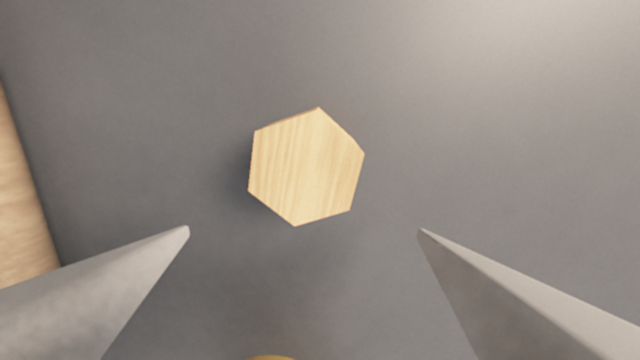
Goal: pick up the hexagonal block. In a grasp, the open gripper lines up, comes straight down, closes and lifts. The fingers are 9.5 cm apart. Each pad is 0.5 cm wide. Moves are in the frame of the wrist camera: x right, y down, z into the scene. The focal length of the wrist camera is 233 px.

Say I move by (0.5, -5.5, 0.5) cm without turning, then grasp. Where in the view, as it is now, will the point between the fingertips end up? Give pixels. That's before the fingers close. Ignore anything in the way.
(314, 103)

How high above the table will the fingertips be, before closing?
0.9 cm

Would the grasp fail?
Yes.
